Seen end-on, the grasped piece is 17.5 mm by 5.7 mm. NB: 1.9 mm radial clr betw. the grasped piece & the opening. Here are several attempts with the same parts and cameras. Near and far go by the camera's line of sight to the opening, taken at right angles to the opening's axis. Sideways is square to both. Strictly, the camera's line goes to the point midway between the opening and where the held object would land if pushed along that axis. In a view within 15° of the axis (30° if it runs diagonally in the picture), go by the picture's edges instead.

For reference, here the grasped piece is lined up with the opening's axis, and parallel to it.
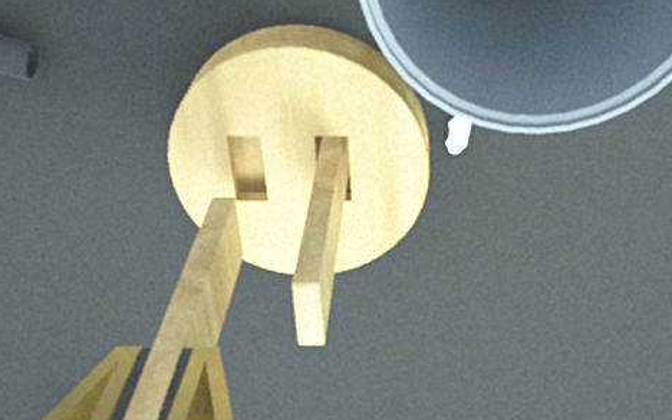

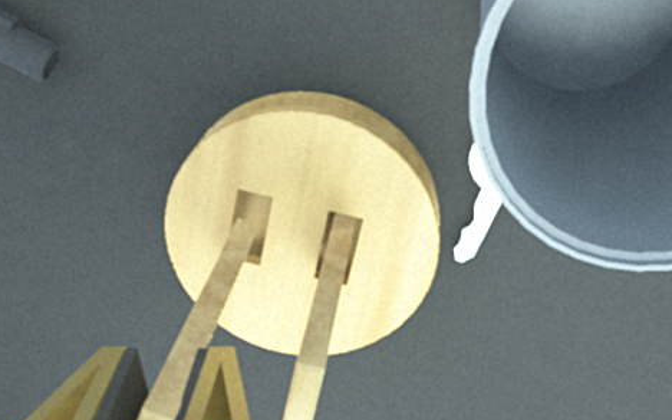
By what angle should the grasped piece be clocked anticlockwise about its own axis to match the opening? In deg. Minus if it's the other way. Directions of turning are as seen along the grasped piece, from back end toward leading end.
11

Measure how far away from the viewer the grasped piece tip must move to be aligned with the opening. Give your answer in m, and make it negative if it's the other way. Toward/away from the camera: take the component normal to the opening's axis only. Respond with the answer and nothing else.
-0.0023

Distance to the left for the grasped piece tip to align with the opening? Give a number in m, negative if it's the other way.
-0.0005

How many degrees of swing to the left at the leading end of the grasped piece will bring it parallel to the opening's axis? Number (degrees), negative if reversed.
0

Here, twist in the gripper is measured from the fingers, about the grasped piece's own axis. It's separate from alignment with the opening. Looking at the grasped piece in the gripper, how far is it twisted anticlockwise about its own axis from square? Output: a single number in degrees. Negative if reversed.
-25
